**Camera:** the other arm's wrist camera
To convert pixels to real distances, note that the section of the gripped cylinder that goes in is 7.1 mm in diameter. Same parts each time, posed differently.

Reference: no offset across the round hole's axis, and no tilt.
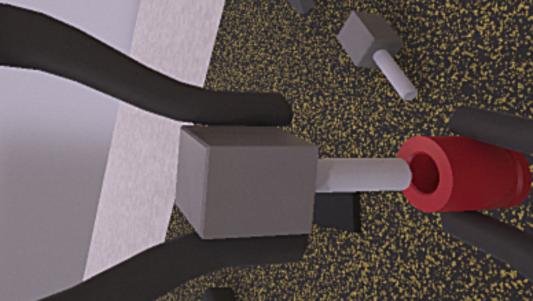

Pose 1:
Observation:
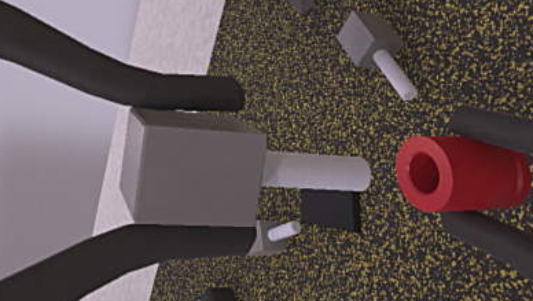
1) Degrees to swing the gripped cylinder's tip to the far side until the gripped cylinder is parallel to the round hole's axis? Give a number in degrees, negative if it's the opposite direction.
0
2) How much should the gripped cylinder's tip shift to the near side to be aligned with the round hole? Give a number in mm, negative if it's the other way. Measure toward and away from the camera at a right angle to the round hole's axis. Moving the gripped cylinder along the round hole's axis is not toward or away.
-3
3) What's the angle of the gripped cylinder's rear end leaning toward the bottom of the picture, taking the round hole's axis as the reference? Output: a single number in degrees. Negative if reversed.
-4
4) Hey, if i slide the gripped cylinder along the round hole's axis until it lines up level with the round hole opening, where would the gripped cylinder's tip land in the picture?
x=430, y=172
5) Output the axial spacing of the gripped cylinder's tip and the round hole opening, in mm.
18 mm

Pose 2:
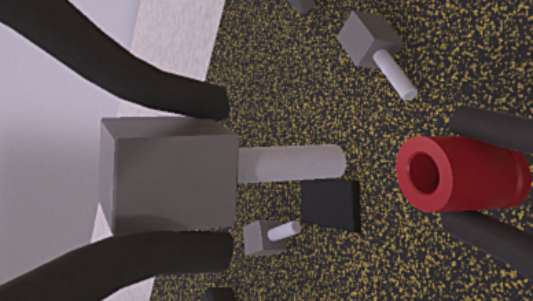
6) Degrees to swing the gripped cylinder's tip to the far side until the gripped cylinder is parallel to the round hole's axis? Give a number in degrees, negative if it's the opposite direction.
0
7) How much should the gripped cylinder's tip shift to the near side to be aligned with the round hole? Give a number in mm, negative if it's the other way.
-1
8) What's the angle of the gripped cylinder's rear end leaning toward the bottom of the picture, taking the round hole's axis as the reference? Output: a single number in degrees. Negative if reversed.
2
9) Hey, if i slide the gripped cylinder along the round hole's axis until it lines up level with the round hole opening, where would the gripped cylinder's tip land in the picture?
x=422, y=159
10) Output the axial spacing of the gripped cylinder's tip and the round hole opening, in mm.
23 mm

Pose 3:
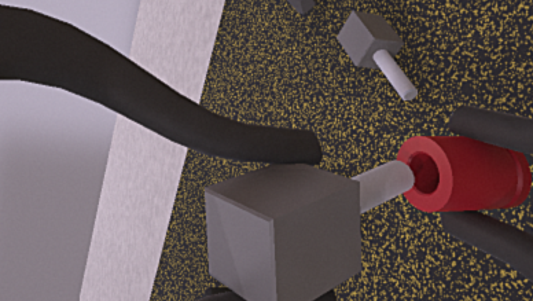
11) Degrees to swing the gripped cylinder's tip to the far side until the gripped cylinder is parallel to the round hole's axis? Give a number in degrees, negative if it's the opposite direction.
-16
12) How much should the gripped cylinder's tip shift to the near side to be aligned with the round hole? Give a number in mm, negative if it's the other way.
2
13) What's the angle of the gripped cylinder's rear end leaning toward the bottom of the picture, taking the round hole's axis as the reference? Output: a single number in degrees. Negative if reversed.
14
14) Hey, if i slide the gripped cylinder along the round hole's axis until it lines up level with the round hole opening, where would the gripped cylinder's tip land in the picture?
x=416, y=174
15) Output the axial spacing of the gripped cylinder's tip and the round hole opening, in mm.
4 mm

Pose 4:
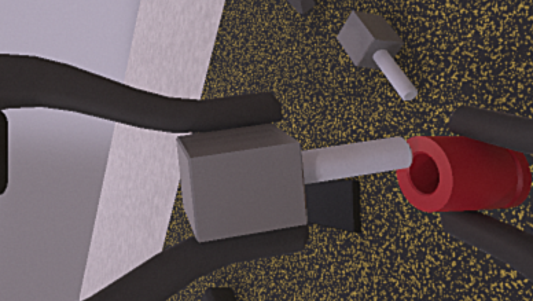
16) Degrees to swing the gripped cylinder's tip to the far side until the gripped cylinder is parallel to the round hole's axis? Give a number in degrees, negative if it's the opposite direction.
11
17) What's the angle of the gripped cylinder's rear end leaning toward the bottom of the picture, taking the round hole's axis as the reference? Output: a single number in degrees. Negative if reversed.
8
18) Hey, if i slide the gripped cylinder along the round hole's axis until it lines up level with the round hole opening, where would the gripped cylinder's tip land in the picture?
x=422, y=151
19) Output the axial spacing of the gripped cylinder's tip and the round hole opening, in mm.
5 mm

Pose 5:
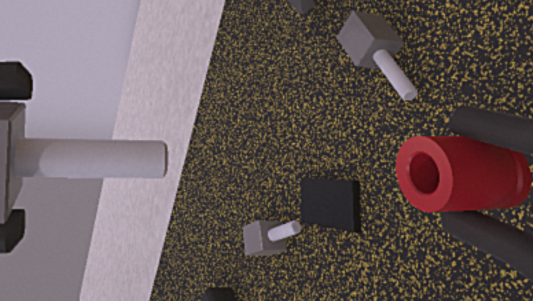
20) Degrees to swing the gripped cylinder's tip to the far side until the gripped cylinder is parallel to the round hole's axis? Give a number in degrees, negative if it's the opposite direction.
7
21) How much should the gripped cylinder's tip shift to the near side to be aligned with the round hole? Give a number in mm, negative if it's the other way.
-4
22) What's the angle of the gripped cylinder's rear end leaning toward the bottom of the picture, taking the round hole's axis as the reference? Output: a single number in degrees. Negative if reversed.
-1
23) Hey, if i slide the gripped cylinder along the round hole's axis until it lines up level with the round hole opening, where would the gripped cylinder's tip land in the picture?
x=431, y=157
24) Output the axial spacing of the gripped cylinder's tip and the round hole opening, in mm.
63 mm

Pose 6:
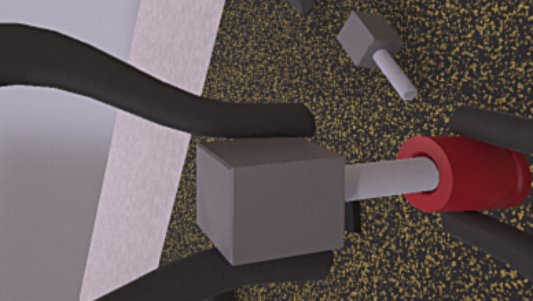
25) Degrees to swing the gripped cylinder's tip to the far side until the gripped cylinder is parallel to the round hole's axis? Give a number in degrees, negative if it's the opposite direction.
0
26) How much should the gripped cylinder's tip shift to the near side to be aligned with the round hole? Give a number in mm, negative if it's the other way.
-5
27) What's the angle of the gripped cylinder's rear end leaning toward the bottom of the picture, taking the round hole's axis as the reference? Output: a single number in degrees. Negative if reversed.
4
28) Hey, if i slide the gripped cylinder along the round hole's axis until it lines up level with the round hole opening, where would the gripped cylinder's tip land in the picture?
x=439, y=173
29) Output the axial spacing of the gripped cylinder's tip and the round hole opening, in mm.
3 mm

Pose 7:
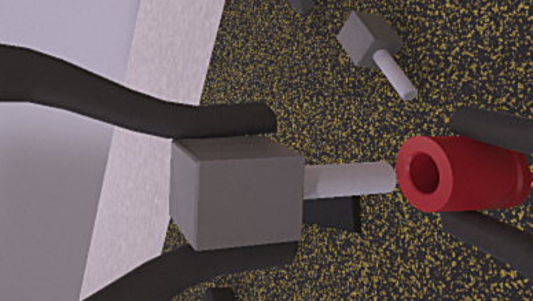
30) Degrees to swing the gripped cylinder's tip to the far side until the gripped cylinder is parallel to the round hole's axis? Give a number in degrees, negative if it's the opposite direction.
0
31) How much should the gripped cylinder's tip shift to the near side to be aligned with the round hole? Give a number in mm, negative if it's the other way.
4
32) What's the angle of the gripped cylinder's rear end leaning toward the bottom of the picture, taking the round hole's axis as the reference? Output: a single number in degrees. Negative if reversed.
2
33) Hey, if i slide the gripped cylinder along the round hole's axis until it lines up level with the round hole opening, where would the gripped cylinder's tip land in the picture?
x=409, y=176
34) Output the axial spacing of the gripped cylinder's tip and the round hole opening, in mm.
6 mm
